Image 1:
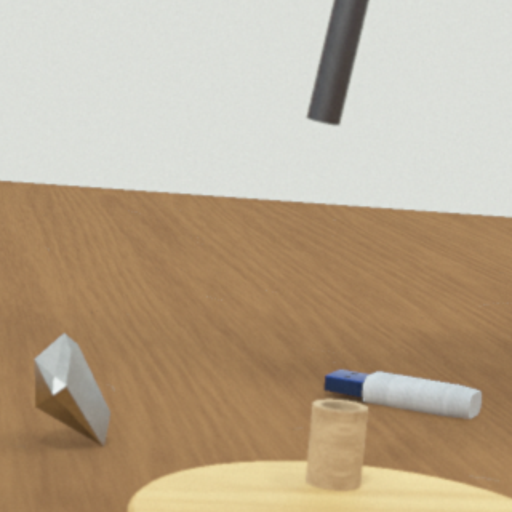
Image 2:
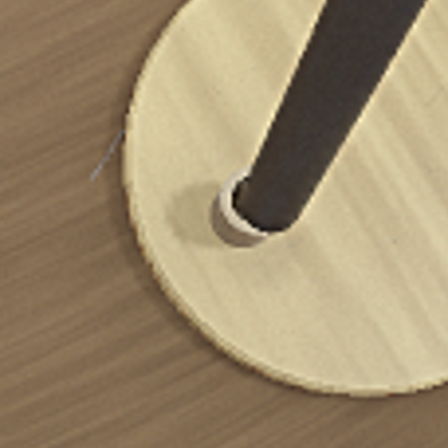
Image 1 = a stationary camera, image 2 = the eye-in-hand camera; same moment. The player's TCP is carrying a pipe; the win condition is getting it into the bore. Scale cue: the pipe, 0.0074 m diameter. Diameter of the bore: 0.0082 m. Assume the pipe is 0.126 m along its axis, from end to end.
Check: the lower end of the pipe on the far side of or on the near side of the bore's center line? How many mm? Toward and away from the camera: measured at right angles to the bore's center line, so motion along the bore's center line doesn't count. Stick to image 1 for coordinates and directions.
Far side, 10 mm
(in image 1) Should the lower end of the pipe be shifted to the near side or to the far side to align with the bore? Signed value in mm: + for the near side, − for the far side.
10
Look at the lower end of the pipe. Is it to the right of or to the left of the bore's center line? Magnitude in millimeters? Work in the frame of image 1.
Left, 9 mm
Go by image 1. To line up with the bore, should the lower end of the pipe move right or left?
Right
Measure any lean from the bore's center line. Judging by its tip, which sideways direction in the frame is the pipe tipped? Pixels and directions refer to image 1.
Left
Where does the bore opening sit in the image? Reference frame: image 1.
(340, 405)
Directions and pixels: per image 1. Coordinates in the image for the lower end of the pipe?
(323, 121)
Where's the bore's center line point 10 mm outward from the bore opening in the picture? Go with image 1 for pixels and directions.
(344, 358)
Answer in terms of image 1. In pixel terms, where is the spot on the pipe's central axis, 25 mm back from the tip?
(349, 6)
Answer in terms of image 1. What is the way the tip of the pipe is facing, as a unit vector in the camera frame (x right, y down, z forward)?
[-0.22, 0.97, 0.13]
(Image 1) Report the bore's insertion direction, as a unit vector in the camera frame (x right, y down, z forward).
[-0.09, 0.99, 0.07]
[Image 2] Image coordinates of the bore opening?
(255, 199)
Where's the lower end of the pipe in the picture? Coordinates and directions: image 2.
(270, 203)
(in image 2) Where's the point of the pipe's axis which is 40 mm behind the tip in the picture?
(346, 56)
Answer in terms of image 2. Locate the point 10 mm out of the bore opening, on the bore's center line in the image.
(264, 187)
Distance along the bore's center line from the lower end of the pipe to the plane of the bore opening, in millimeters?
59 mm
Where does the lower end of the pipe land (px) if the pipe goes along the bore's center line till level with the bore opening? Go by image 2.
(214, 267)
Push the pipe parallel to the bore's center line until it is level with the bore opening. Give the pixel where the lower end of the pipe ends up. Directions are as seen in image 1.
(297, 392)
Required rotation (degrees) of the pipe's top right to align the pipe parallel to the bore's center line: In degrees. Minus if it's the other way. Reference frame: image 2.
-1.1
